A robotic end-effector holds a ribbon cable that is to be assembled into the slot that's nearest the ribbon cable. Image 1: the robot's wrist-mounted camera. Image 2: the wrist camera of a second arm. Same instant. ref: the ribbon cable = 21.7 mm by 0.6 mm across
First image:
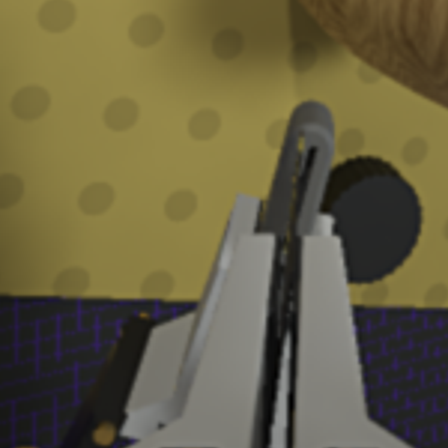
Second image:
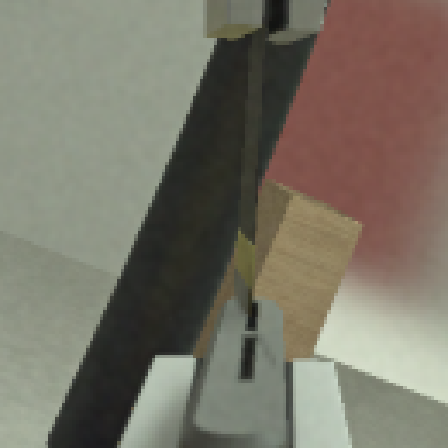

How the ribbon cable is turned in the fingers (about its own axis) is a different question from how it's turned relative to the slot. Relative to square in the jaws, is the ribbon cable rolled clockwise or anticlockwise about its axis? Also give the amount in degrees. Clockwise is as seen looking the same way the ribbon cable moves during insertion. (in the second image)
Clockwise, 5°

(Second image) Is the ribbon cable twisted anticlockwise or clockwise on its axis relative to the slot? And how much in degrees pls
Anticlockwise, 8°

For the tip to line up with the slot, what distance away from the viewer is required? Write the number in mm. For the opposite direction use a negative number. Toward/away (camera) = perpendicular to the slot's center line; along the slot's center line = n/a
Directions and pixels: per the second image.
-4

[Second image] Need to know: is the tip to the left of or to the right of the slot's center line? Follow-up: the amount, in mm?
Left, 2 mm
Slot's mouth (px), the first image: (298, 199)
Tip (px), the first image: (295, 181)
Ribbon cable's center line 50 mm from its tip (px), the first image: (283, 337)
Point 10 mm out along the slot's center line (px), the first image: (297, 223)
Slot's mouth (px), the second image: (252, 314)
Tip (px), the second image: (241, 303)
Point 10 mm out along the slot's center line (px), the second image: (256, 246)
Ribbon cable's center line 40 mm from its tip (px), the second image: (258, 50)
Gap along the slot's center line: 1 mm
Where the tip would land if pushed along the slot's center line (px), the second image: (241, 309)
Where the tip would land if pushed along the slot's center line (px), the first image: (295, 179)
